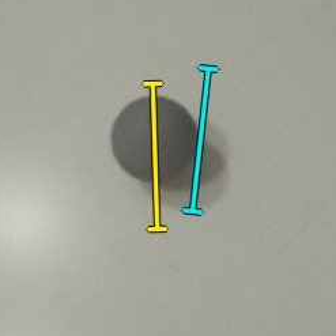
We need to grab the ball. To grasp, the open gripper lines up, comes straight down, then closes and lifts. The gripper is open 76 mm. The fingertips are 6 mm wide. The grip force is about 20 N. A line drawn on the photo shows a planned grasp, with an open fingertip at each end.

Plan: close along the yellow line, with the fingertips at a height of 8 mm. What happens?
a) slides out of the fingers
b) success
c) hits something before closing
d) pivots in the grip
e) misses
b
